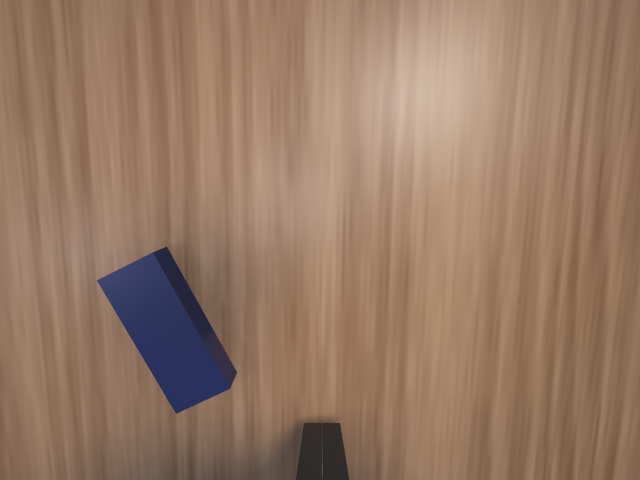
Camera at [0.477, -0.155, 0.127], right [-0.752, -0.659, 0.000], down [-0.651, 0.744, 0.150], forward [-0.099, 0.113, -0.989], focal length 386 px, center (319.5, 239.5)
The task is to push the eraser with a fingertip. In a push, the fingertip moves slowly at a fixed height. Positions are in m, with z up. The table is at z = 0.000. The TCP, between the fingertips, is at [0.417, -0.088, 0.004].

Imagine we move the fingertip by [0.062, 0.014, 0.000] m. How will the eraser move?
It slides, and turns clockwise by about 30° (seen from above).

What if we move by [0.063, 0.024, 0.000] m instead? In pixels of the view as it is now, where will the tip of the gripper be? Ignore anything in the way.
[137, 381]
